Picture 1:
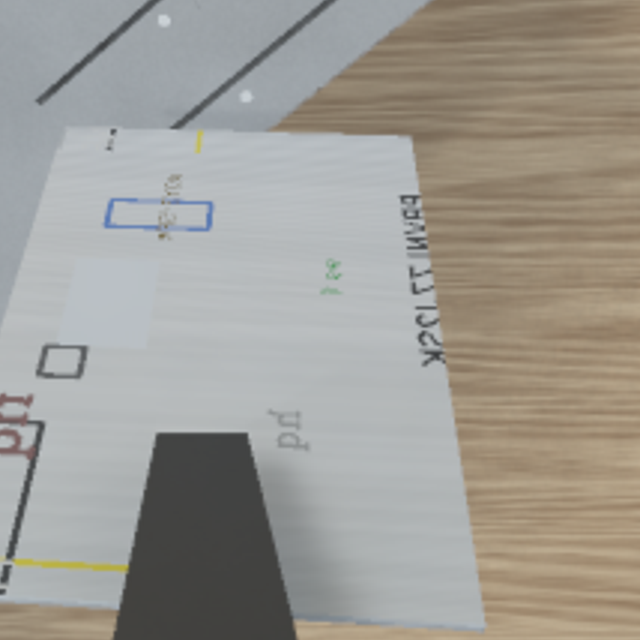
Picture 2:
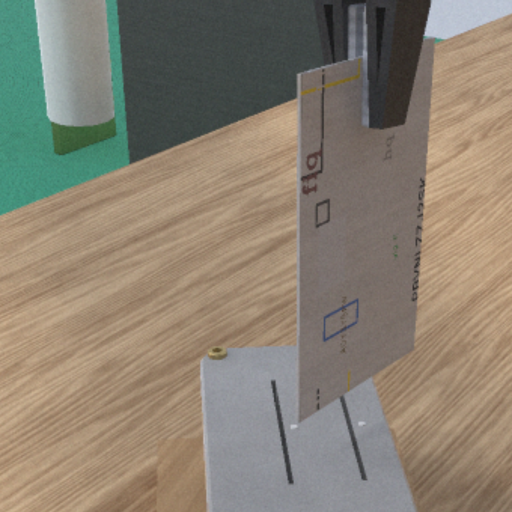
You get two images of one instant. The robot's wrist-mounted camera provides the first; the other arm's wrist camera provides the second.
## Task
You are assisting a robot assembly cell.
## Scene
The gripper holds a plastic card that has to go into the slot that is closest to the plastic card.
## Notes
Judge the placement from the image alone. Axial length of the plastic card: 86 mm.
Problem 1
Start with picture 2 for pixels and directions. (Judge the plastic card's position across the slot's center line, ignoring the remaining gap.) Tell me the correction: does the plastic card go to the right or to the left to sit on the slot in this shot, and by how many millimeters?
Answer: To the left, 2.1 millimeters

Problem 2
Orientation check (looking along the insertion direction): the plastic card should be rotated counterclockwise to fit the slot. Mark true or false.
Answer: True
